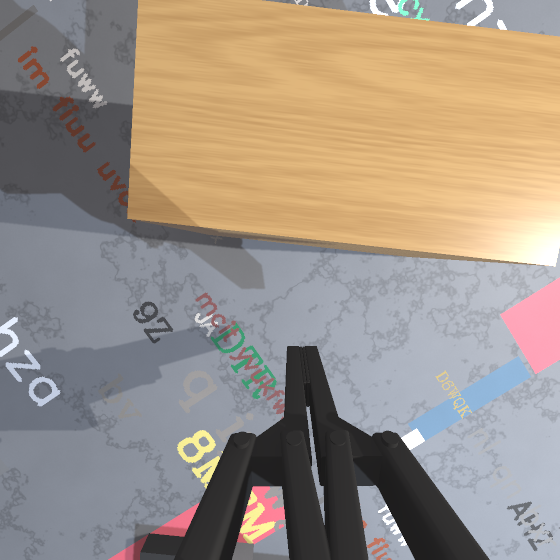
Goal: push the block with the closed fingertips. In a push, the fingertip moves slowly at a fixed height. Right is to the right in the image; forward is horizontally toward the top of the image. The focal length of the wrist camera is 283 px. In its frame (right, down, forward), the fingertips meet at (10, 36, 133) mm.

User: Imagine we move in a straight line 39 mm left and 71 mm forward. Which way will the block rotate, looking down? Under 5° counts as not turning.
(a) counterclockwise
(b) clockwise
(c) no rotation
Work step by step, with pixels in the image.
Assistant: The push goes from (301, 357) to (215, 203).
In the image, it goes mostly up.
The center of mass is at (328, 176).
The push's line passes left of the center of mass.
Pushing up, left of the center of mass, turns it clockwise.
Answer: b
